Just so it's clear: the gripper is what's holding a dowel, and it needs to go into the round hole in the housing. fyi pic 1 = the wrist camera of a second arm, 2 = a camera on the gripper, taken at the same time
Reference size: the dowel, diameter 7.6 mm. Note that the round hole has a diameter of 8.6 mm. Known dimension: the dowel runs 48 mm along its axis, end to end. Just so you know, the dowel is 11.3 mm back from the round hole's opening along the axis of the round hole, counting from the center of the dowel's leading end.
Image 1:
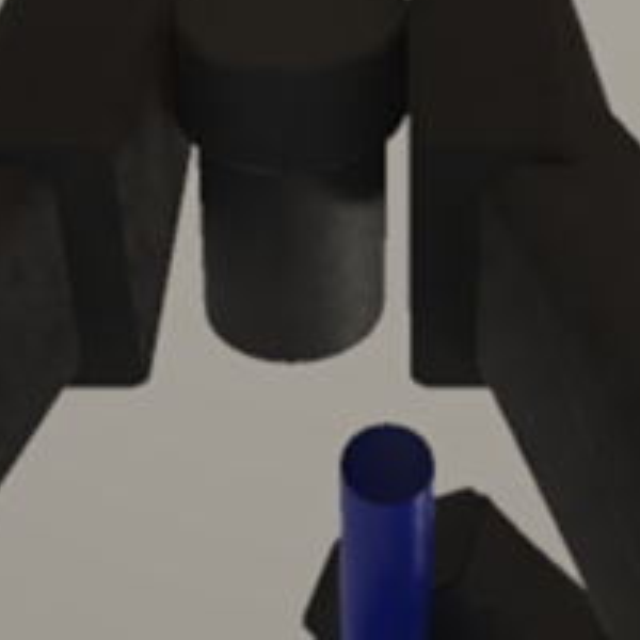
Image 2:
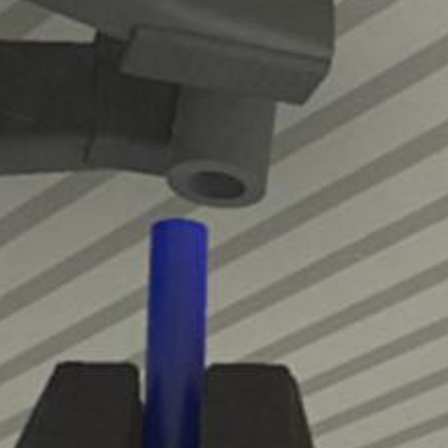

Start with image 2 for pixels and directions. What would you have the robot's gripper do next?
Tilt the dowel's rear end 7° to the left, pivoting on its tip. Move the dowel 4.0 mm to the right and 8.6 mm further from the camera. Then push it straight in.
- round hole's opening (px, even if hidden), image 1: (295, 298)
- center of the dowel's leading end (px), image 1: (387, 463)
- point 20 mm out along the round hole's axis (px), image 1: (297, 484)
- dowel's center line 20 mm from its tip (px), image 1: (385, 613)
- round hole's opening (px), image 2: (215, 185)
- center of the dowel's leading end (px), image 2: (179, 229)
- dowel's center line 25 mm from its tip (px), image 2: (173, 421)
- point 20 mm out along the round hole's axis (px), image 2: (196, 318)
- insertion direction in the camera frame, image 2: [0.12, -0.95, 0.30]
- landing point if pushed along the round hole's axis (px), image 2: (191, 151)
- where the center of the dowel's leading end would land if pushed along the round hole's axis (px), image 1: (389, 352)
